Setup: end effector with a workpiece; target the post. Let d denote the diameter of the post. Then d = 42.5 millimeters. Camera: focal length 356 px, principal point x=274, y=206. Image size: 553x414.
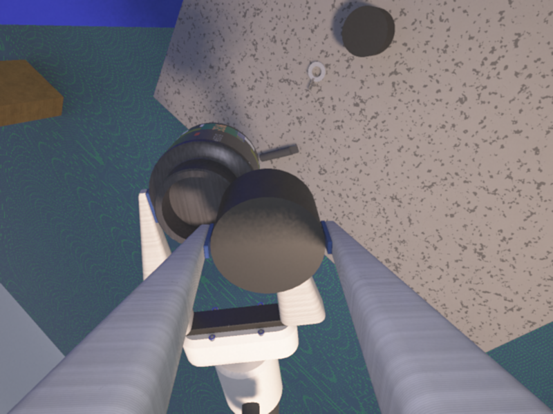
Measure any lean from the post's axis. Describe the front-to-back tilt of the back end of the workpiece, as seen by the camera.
Leaning away from the camera
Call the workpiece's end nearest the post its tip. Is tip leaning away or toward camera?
toward
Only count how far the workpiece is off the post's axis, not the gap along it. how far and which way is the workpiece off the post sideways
33.1 mm right
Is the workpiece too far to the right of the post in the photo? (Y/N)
Y
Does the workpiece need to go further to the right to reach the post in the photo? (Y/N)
N
